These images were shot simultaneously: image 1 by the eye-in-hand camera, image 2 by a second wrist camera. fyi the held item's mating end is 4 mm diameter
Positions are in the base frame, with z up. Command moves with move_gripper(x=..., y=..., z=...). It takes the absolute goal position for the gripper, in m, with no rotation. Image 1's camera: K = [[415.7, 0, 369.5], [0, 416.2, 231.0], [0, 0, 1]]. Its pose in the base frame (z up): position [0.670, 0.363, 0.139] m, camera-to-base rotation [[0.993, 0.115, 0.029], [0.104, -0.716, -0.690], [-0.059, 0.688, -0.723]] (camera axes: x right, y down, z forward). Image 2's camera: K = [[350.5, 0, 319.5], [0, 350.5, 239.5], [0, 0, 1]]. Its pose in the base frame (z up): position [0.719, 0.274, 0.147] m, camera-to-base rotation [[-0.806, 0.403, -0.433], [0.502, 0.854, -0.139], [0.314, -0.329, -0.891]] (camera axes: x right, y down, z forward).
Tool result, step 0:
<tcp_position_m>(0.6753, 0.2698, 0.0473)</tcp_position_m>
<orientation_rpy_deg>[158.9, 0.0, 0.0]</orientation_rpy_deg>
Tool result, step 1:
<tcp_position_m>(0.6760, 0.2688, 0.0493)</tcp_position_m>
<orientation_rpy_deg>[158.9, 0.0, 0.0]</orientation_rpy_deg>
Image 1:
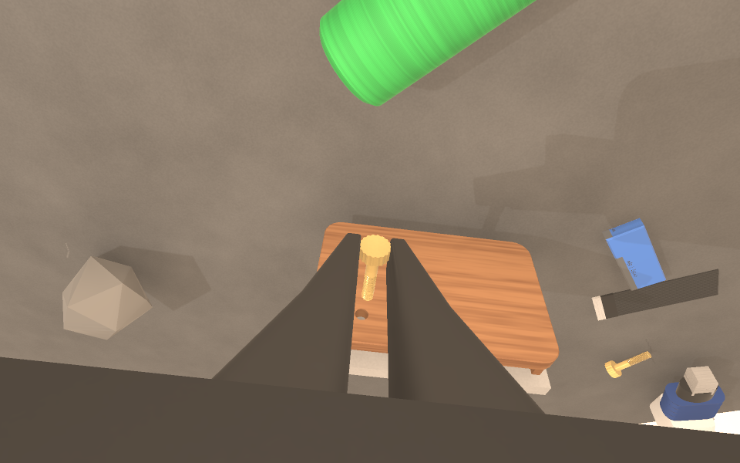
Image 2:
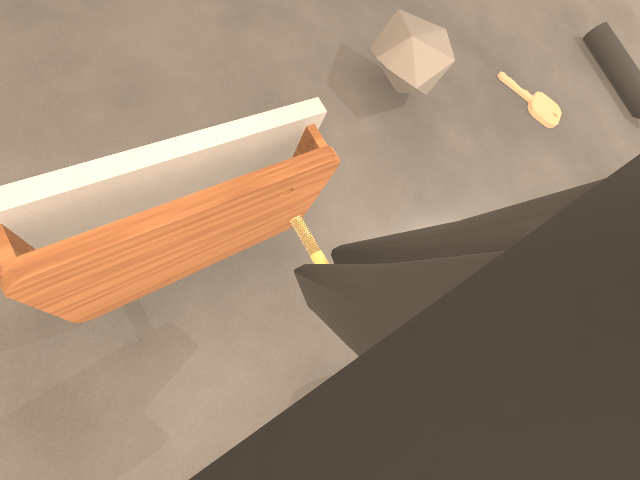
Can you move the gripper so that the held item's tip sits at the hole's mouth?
move_gripper(x=0.6750, y=0.2608, z=0.0511)
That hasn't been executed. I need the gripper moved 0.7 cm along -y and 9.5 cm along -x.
move_gripper(x=0.5810, y=0.2618, z=0.0493)
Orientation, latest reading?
[158.9, 0.0, 0.0]
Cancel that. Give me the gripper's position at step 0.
(0.6753, 0.2698, 0.0473)
